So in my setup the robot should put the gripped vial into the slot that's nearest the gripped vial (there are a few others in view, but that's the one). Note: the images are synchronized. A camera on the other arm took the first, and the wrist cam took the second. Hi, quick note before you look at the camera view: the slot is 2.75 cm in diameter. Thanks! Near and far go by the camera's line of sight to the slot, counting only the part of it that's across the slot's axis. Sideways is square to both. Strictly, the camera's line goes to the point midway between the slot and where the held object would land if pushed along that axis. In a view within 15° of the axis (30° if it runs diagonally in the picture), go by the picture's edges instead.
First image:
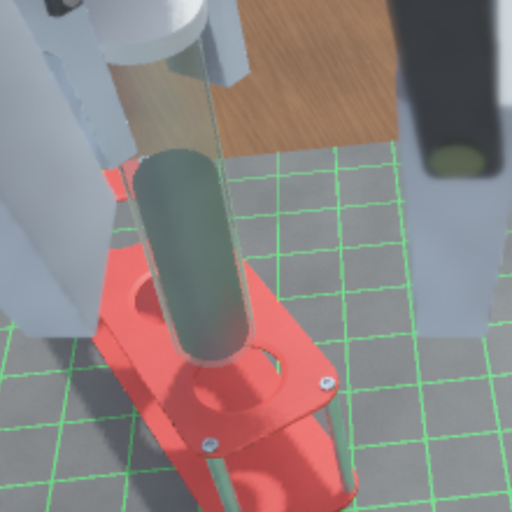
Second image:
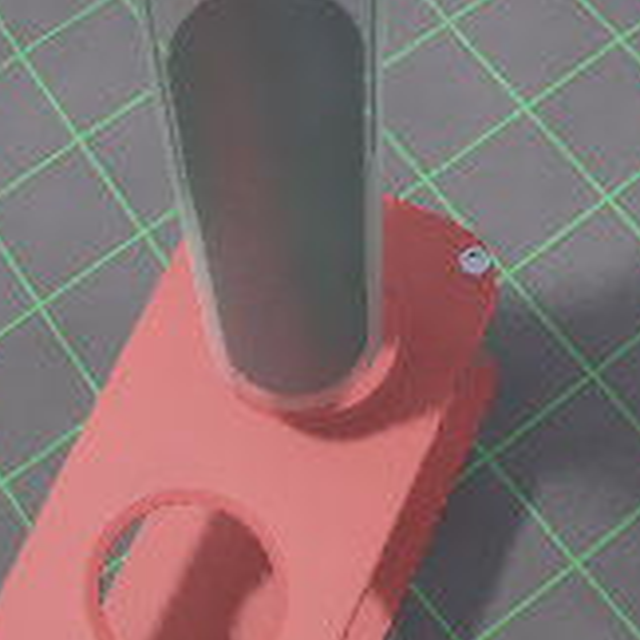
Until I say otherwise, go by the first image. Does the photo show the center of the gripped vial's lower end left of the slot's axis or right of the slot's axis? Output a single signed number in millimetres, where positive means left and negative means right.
3
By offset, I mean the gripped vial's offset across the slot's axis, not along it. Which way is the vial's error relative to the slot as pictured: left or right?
Left
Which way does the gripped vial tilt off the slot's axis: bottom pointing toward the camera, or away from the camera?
Away
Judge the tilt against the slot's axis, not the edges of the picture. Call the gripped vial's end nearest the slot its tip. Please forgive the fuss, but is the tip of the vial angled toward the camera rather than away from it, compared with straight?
No
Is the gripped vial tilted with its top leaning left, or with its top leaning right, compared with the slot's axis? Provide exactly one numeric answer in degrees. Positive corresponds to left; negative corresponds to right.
-2
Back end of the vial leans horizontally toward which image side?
Right
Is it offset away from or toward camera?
Away
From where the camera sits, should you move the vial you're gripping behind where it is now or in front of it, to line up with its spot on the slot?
In front
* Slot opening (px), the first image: [237, 375]
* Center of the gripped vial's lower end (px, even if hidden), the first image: [214, 335]
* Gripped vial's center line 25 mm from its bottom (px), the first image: [201, 283]
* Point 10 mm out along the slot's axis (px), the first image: [230, 354]
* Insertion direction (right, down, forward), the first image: [0.04, 0.64, 0.77]
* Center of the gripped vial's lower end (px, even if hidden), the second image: [295, 334]
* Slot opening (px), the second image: [311, 329]
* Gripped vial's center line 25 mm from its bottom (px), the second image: [285, 251]
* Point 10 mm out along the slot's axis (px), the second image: [304, 309]
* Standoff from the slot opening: 15 mm
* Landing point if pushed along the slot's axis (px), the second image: [307, 362]
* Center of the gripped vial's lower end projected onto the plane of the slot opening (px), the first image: [224, 368]
